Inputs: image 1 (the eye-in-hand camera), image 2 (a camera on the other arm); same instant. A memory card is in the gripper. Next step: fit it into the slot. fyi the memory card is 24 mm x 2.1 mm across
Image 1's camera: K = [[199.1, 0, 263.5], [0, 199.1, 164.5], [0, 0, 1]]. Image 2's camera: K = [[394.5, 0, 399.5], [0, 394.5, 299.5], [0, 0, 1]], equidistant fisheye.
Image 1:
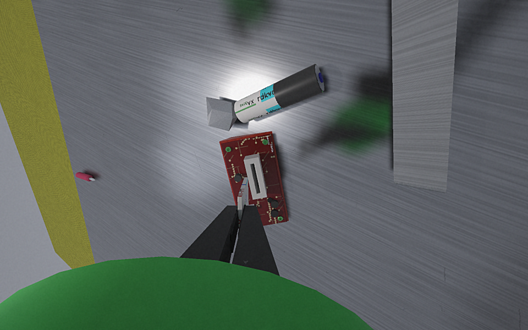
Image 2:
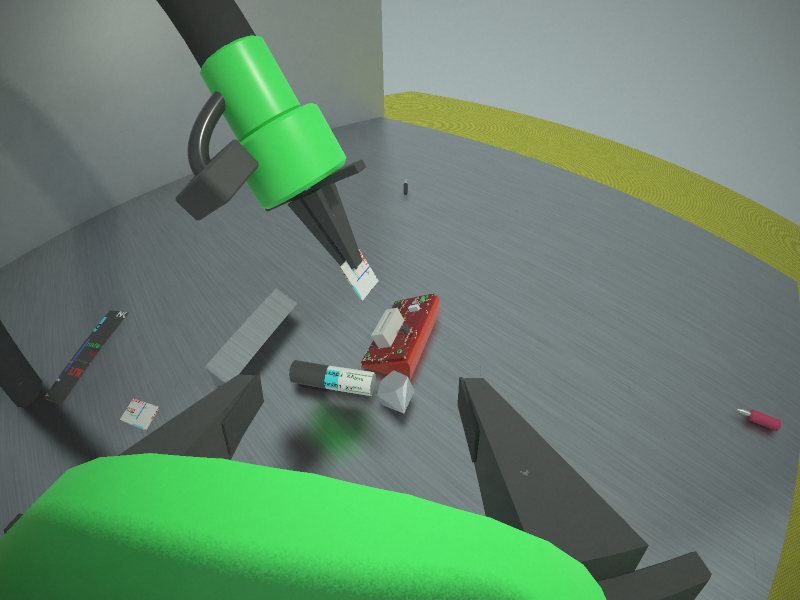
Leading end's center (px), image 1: (246, 195)
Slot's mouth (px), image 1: (255, 179)
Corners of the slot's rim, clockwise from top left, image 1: (250, 164), (254, 163), (260, 193), (257, 193)
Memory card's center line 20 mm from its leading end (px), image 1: (243, 209)
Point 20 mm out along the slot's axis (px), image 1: (254, 188)
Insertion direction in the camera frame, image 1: [0.00, -0.26, 0.97]
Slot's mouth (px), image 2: (384, 321)
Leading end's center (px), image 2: (370, 290)
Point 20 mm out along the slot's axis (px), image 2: (372, 302)
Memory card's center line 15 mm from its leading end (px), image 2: (360, 275)
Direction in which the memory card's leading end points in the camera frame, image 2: [0.46, 0.75, 0.47]
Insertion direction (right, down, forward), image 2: [0.44, 0.78, 0.44]
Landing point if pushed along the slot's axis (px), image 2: (388, 321)
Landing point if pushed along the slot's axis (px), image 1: (250, 179)
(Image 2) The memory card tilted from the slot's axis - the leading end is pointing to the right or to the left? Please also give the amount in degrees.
1° right
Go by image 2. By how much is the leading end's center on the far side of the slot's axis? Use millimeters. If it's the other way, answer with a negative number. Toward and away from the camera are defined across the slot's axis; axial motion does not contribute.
-3
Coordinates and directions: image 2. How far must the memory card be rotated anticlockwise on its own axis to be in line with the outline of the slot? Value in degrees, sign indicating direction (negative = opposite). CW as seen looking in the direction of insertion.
11
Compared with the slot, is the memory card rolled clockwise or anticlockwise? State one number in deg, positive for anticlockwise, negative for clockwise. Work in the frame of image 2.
-11
